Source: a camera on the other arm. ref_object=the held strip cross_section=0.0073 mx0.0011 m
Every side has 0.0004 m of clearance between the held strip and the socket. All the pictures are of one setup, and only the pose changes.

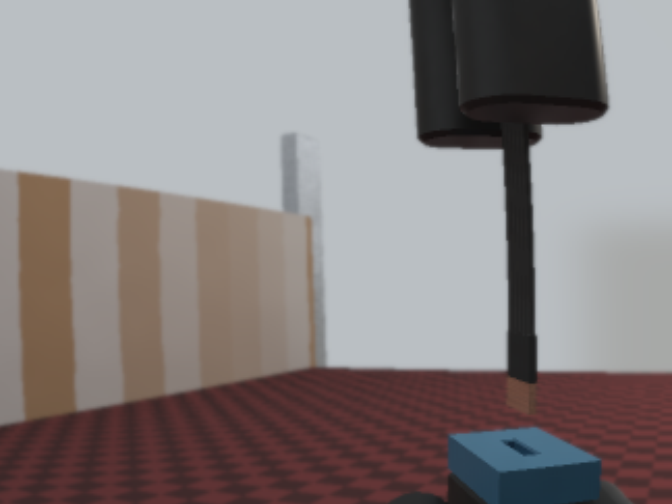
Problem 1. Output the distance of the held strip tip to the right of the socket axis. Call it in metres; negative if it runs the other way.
0.0000

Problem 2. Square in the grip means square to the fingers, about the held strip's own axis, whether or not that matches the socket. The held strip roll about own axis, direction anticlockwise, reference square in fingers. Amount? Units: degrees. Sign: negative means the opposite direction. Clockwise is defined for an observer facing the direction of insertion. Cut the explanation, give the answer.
0

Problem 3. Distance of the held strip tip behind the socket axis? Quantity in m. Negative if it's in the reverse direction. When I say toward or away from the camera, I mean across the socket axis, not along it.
0.0000

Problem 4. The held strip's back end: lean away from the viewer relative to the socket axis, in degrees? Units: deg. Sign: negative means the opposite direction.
0

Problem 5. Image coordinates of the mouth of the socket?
[519, 447]

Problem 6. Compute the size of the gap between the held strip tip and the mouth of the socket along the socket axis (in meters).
0.0050 m

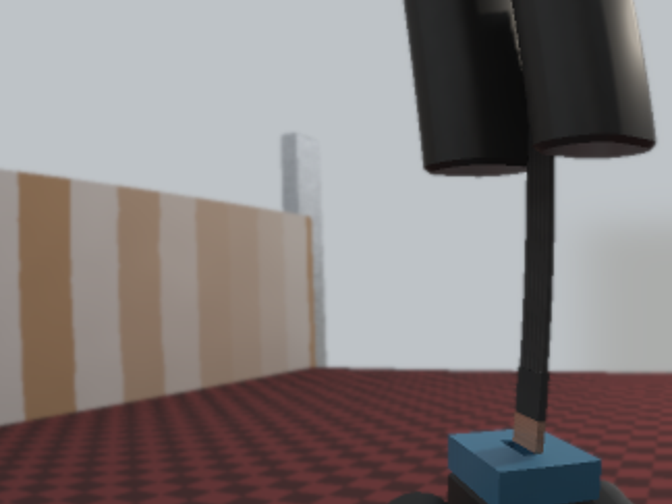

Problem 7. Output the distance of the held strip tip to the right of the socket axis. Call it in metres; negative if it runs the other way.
0.0010

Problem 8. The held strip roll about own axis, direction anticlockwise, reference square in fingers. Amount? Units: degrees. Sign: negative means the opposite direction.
-29

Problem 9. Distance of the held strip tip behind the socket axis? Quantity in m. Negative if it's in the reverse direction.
-0.0019

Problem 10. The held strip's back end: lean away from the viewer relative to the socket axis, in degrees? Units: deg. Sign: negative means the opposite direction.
2

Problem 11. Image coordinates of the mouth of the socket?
[519, 447]

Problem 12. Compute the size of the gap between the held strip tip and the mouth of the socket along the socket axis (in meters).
0.0005 m

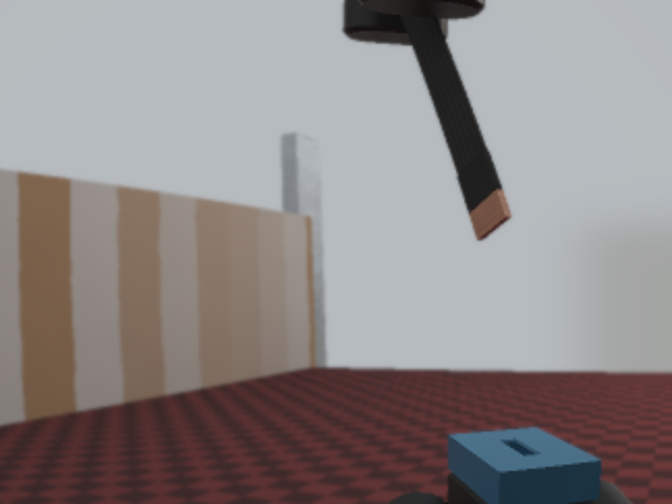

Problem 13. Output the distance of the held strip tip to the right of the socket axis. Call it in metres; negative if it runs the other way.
-0.0033

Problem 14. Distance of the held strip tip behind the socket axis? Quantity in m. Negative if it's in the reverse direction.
0.0029

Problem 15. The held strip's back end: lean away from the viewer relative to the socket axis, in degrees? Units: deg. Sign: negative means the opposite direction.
16

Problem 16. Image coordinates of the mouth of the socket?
[519, 447]

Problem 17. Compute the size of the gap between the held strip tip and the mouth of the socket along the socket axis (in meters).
0.0287 m

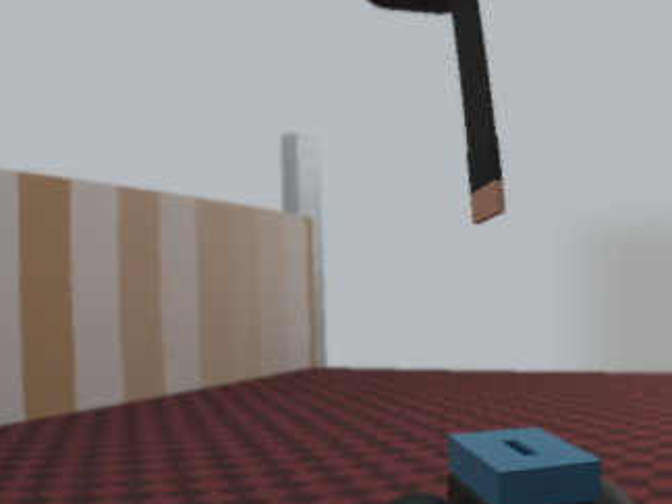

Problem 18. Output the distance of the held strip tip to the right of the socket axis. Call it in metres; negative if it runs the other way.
-0.0039

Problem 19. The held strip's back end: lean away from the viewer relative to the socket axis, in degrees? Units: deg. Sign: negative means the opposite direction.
8

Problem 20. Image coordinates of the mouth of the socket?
[519, 447]

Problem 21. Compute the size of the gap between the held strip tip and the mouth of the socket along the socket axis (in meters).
0.0298 m

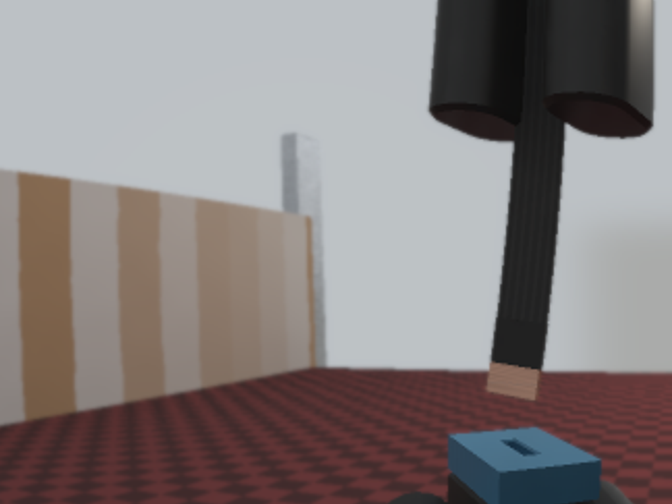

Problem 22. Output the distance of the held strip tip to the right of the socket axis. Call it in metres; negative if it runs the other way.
-0.0012

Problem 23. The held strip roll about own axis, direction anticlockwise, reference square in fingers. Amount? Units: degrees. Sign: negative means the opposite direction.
5

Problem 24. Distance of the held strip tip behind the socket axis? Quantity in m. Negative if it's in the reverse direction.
0.0015

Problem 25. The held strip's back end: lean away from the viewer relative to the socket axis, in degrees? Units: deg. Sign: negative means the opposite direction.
3

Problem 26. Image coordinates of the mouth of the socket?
[519, 447]

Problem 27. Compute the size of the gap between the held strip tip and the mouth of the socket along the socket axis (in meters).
0.0066 m

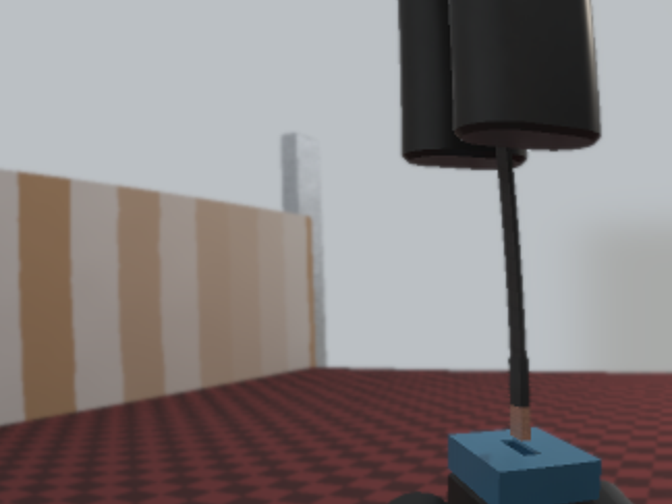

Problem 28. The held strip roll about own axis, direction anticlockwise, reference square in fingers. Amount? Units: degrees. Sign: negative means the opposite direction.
-17

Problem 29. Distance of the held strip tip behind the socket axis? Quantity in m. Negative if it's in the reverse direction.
-0.0047

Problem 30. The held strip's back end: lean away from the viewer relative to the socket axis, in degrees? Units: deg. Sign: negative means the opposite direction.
7

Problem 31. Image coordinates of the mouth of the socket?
[519, 447]

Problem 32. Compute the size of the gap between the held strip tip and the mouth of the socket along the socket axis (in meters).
0.0024 m

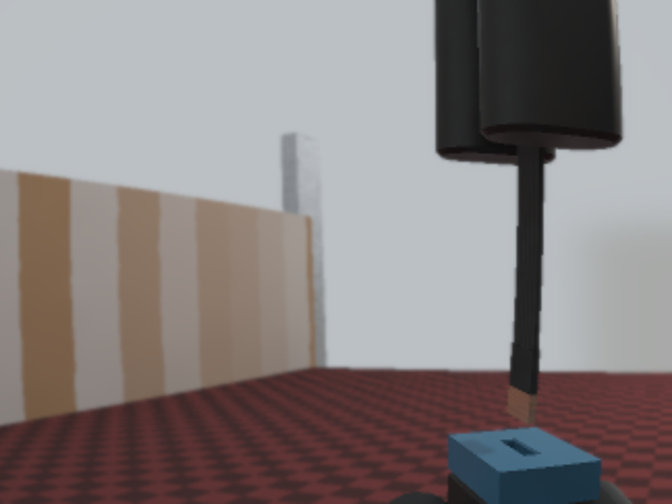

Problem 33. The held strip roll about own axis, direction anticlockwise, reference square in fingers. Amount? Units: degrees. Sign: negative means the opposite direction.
0

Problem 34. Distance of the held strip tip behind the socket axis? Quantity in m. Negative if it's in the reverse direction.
0.0046

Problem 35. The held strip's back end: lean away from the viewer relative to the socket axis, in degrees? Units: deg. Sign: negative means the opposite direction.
-1

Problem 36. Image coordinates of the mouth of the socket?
[519, 447]

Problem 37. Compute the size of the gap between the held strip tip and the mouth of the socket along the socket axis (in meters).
0.0029 m

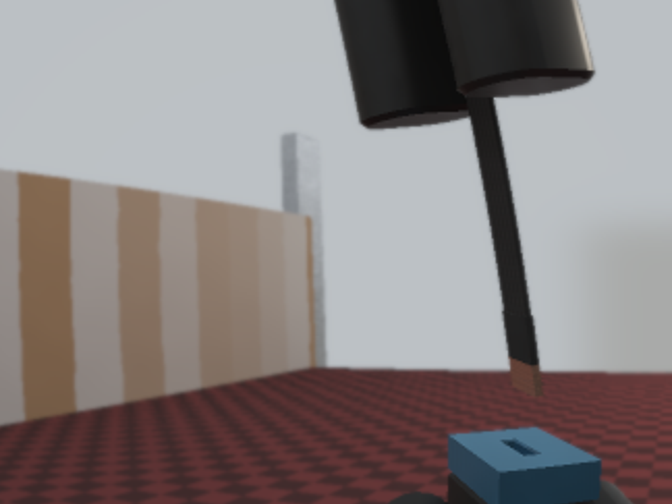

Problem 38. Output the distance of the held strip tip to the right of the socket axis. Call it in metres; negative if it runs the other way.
0.0008

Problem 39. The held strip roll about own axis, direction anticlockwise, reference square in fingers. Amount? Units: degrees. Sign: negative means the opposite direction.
-25

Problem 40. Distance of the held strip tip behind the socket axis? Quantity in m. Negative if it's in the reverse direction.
-0.0019

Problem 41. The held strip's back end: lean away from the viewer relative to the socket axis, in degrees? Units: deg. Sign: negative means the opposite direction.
-6

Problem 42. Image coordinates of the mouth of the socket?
[519, 447]

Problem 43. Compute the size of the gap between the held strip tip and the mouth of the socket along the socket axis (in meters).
0.0079 m
